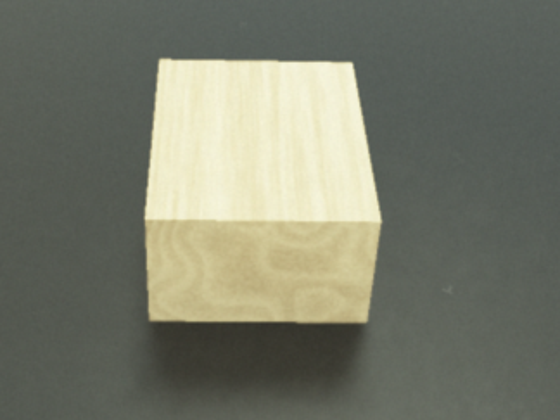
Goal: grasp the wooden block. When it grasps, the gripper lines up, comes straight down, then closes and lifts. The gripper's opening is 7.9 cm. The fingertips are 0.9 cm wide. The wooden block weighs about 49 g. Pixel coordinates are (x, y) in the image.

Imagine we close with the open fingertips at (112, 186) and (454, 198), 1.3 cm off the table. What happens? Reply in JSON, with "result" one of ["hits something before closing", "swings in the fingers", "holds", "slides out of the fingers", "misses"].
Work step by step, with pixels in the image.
Way in: clear.
The fingers overlap it by 1.6 cm from their tips.
Width at the pads: 4.7 cm
Once gripped, the pads press on it head-on.
Weight: about 49 g
Center of mass: (257, 183), 0.2 cm horizontally from the middle of where it's gripped
The pads can hold that.
Answer: {"result": "holds"}
